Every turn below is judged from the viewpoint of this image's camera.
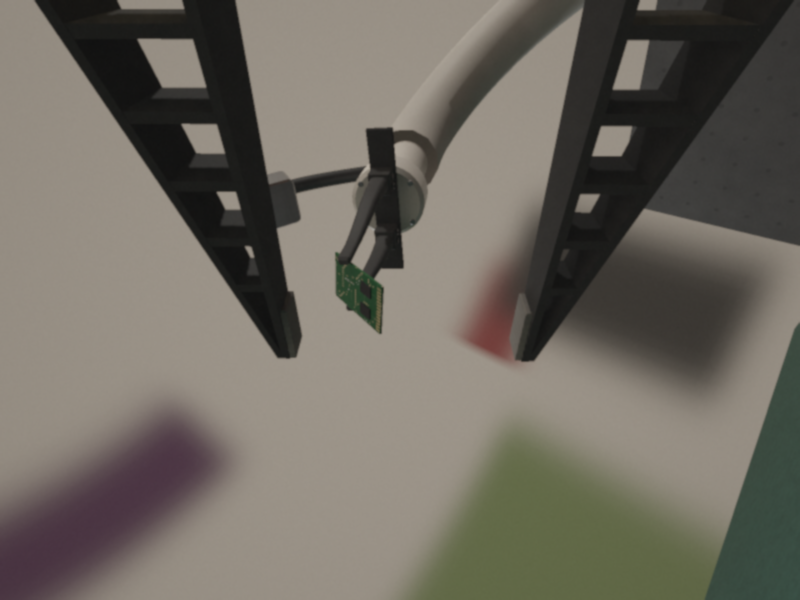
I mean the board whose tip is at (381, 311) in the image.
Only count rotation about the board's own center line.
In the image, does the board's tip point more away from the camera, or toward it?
Toward
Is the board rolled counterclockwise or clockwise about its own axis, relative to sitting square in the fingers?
Clockwise
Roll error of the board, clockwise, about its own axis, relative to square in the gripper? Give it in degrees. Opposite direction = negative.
9.1
